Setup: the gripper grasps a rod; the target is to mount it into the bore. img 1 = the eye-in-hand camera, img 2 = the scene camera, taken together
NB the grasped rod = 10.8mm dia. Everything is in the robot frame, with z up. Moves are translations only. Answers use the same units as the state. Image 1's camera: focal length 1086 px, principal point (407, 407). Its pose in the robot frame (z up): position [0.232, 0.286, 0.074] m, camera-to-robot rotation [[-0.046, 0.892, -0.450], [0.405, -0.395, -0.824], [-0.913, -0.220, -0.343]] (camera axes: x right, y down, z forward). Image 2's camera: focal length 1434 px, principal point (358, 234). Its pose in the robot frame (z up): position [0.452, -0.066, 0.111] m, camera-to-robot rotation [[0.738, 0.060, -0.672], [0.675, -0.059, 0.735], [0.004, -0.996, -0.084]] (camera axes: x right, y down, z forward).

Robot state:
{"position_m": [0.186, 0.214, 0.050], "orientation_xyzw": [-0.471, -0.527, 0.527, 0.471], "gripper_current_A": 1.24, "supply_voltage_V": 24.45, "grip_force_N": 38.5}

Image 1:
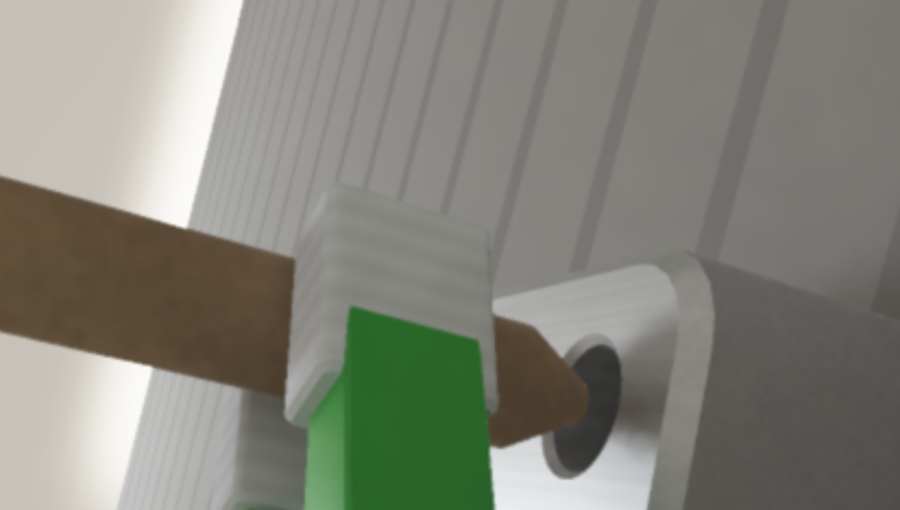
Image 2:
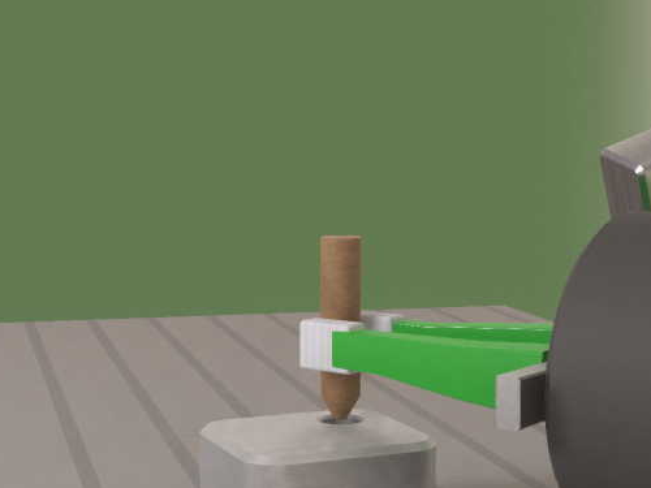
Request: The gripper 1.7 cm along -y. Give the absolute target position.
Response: [0.186, 0.197, 0.050]
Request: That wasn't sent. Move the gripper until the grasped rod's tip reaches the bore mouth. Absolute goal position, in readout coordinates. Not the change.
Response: [0.186, 0.214, 0.050]
